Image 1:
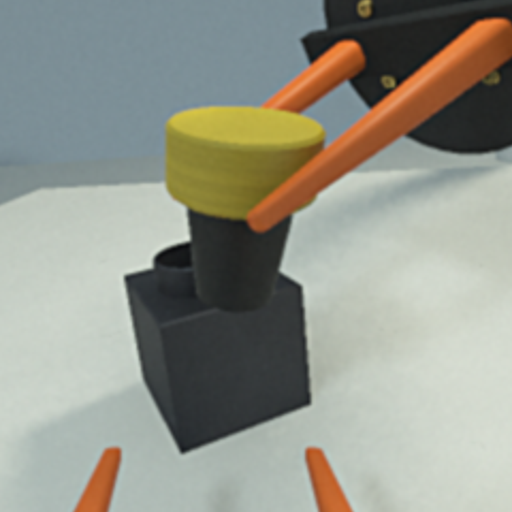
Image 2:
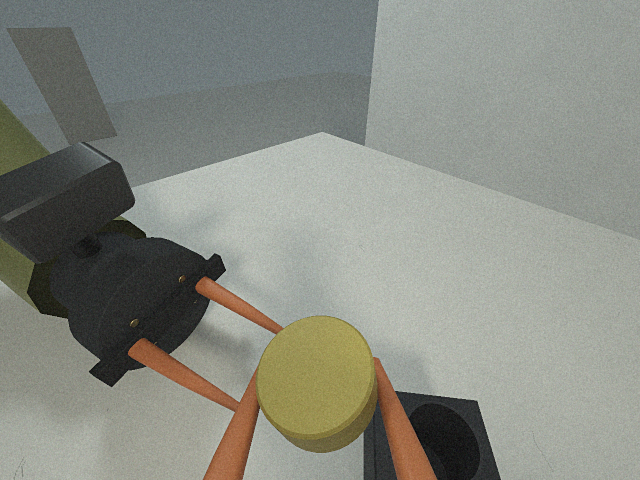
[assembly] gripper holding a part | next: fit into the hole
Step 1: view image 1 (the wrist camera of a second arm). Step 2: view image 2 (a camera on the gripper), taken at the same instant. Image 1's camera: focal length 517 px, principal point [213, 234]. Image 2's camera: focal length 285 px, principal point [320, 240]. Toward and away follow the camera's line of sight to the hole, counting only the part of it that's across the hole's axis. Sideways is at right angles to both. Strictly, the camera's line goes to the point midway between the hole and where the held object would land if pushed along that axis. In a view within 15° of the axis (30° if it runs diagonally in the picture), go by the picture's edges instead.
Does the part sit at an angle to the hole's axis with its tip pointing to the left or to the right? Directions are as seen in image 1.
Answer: Left
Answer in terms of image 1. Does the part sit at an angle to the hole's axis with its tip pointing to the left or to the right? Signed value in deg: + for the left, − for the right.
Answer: +8.6
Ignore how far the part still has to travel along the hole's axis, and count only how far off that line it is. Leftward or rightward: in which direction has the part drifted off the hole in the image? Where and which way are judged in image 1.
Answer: Rightward
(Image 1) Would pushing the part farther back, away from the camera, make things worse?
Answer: No
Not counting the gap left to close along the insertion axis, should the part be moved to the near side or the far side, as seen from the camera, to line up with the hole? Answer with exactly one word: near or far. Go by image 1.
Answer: far
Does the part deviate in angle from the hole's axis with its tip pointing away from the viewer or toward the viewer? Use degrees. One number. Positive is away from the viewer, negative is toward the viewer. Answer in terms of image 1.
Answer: +8.6
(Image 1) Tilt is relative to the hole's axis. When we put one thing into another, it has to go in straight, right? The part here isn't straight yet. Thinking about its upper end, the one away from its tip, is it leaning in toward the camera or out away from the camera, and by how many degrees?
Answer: In toward the camera, 8.6 degrees.
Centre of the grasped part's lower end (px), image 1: [234, 290]
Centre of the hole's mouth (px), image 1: [194, 253]
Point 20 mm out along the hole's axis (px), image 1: [186, 197]
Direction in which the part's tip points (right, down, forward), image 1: [-0.04, 0.90, 0.44]
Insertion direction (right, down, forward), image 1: [0.12, 0.94, 0.30]
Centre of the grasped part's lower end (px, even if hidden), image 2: [336, 414]
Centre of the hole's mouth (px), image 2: [442, 440]
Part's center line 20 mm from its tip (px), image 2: [327, 397]
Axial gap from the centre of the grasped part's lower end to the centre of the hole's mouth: 2 mm
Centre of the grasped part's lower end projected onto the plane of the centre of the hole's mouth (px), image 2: [336, 417]
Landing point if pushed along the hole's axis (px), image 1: [235, 298]
